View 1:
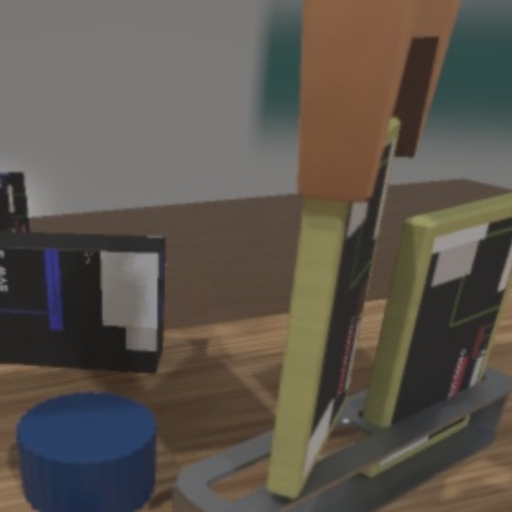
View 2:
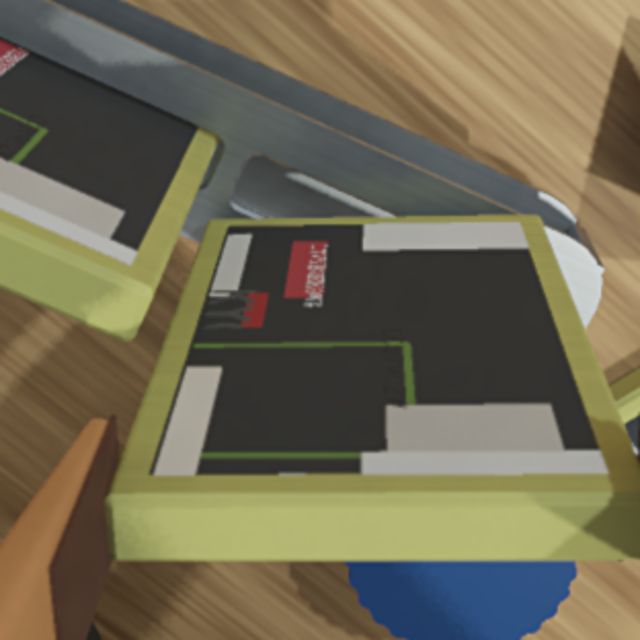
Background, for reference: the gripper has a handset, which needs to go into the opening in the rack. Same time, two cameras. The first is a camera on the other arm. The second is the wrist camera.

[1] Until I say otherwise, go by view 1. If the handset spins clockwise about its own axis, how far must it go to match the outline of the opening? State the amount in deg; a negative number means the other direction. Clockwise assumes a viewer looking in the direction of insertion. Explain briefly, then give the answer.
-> Across its leading end, its midline runs from [299, 441] to [320, 446]
Matched to the opening, that would run from [301, 439] to [317, 448]
So it's rolled about 26° counterclockwise
Answer: 26

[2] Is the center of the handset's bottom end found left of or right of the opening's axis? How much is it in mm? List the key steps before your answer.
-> Leading end at [309, 444], opening at [294, 456]
Gap along the axis ≈ 3.8 mm
Pushed straight in, it lands at [307, 453]
Its miss has a component of 13.1 px right
Scale that way ≈ 3.08 px/mm
Offset = 13.1 / 3.08 = 4.3 mm
Answer: right, 4.3 mm

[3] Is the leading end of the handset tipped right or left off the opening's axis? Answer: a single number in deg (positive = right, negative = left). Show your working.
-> Leading end at [309, 444]
50 mm back along its center line: [333, 301]
If it were straight, that would be at [333, 301]
The difference has a component of 0.0 px left
At about 3.54 px/mm, that's 0.0 / 3.54 = 0.0 mm
Its rear end leans asin(0.0 / 50) = 0° that way
Answer: 0

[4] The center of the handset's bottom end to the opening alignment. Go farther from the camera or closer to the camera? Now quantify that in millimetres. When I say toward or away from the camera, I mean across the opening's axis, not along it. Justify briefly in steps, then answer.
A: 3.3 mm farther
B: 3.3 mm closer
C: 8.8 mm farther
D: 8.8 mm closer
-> View 1: leading end at [309, 444], opening at [294, 456]
View 2: leading end at [373, 237], opening at [393, 246]
Let g be the gap along the axis, d the offset away from view 1's camera, and s the offset to the right in view 1
s ≈ 4.2 mm
In view 1 it looks 4.9 mm out along the axis: 0.84 g + 0.54 d - 0.01 s = 4.9
In view 2 it looks -3.9 mm across the axis (right is positive): -0.99 d - 0.14 s = -3.9
Solving: g = 3.7 mm, d = 3.3 mm
Answer: B
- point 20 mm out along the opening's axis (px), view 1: [302, 404]
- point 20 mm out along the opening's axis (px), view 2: [395, 287]
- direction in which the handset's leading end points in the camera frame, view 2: [0.04, -0.26, 0.97]
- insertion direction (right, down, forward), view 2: [0.04, -0.26, 0.97]
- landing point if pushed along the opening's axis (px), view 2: [373, 230]
